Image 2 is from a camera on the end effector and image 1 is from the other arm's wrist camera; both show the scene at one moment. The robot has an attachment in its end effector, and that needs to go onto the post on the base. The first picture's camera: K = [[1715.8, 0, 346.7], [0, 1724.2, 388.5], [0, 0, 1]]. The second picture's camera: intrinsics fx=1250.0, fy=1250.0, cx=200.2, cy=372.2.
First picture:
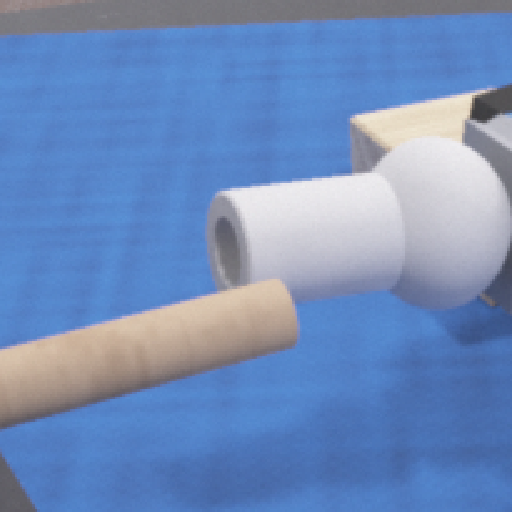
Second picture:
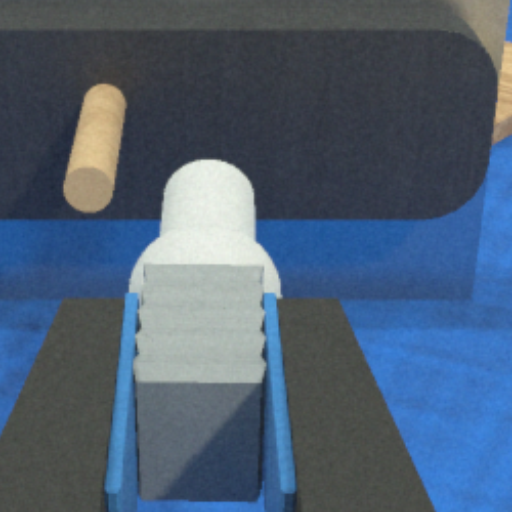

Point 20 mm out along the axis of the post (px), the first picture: [475, 261]
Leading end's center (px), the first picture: [227, 252]
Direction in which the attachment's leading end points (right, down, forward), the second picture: [0.03, -0.61, 0.79]
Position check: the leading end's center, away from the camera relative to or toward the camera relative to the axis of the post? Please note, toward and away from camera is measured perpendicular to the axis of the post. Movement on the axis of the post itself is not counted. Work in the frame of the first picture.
Away
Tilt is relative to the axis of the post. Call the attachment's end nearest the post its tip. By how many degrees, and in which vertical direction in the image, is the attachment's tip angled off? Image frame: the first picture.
6° up
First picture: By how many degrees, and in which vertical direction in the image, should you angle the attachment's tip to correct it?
6° down
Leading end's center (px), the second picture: [209, 199]
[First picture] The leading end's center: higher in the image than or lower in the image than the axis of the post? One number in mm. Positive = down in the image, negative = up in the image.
-6.8
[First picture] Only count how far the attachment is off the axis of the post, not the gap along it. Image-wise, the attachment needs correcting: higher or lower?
Lower
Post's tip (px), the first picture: [283, 313]
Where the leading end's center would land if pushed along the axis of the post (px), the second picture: [208, 195]
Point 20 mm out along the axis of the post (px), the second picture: [75, 257]
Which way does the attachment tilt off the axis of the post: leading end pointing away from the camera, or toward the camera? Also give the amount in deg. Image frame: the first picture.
Toward, 1°
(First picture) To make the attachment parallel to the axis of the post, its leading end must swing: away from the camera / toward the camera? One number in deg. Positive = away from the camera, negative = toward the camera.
1
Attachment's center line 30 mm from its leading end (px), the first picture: [495, 215]
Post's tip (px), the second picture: [88, 189]
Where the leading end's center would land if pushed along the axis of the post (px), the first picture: [215, 255]
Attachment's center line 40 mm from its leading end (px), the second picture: [201, 388]
